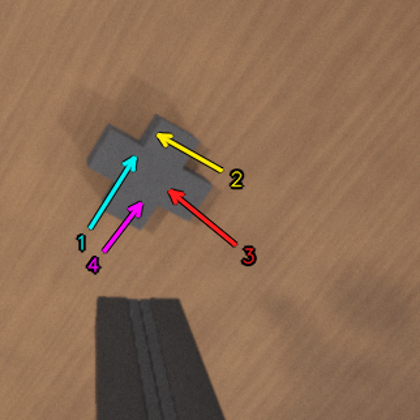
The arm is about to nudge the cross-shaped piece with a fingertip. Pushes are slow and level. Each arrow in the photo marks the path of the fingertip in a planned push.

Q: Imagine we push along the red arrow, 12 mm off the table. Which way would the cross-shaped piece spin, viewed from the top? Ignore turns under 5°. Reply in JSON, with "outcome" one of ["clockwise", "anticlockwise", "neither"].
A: {"outcome": "neither"}
